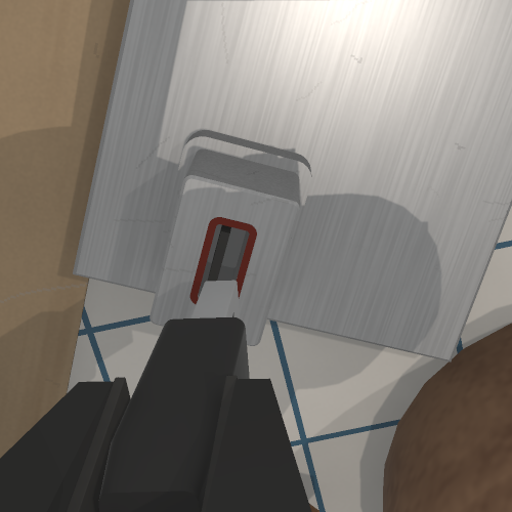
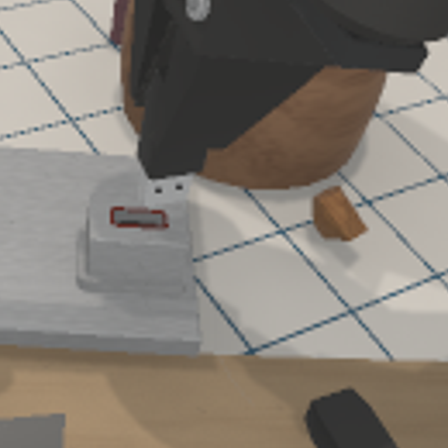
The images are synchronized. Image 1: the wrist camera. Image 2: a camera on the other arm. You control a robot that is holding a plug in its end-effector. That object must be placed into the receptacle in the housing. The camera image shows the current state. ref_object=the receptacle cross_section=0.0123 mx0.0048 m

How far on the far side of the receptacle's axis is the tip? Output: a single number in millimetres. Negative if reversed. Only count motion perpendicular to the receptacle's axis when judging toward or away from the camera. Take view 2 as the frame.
2.8
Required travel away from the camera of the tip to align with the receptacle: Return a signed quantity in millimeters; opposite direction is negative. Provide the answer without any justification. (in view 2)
-2.8
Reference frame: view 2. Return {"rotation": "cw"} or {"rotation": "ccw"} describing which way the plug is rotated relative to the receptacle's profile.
{"rotation": "ccw"}
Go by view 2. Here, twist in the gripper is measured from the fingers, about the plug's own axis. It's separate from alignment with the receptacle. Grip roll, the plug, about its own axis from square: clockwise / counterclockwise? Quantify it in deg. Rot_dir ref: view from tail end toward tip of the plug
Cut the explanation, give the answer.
0.4 deg counterclockwise
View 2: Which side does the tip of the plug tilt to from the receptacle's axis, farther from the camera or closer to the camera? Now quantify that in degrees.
3.4 deg farther
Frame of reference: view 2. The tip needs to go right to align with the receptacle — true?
No
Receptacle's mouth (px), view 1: (223, 265)
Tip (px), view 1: (224, 318)
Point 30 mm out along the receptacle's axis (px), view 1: (195, 396)
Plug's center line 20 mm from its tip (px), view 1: (197, 410)
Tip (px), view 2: (162, 198)
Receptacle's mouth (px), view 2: (138, 218)
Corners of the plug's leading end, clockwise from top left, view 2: (136, 195), (180, 188), (187, 200), (142, 208)
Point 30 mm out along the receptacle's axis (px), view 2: (155, 124)
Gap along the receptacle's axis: 5.5 mm
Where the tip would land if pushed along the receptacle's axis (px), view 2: (158, 214)
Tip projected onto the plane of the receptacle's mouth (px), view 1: (227, 299)
